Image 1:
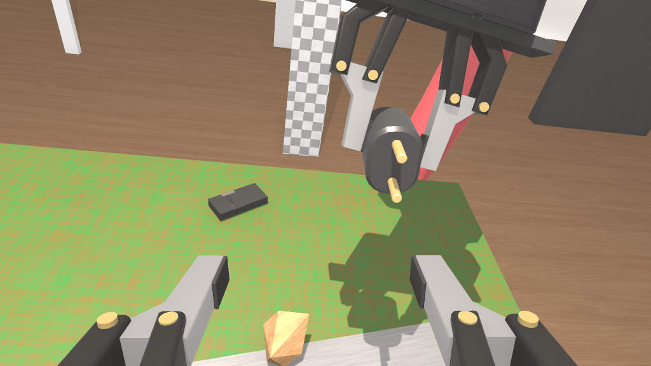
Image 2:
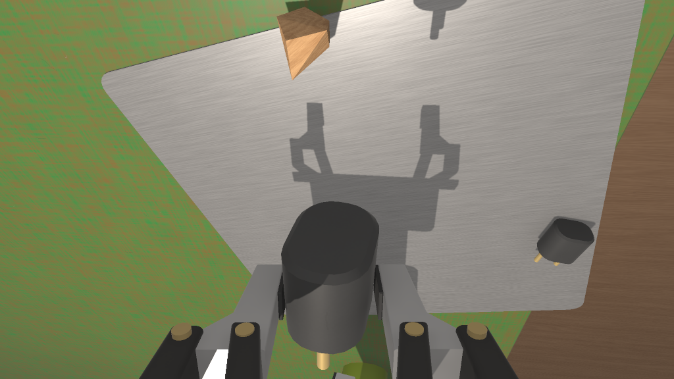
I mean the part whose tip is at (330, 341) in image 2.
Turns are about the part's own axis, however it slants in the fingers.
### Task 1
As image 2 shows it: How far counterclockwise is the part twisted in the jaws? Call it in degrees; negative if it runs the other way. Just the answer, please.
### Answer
-14
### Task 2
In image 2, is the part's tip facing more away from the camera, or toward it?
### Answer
Away
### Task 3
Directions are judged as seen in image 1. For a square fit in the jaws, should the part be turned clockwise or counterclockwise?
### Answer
Clockwise
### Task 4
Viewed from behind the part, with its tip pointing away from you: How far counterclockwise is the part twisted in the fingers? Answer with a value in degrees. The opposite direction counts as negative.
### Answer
-14
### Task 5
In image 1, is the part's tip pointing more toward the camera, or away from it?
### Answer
Toward
